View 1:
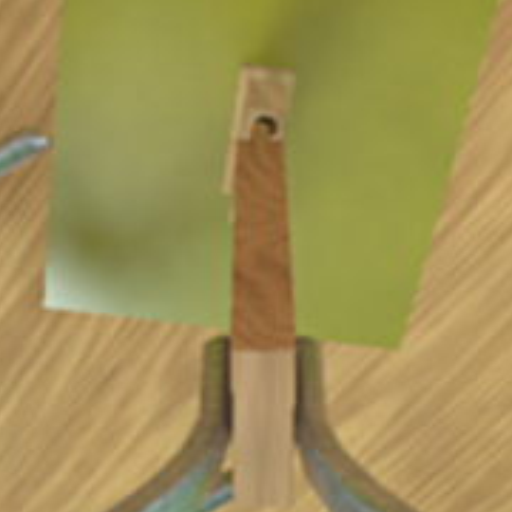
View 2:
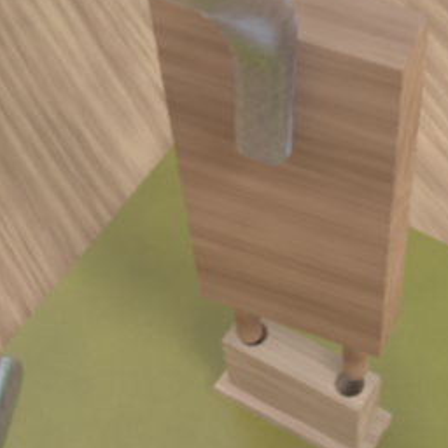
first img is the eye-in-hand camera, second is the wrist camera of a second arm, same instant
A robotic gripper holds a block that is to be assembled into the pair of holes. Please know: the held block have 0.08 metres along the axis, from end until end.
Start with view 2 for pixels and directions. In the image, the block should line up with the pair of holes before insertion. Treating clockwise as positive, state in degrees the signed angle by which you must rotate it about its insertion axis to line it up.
+9°
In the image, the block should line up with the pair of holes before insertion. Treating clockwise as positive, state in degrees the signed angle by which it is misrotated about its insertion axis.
-9°
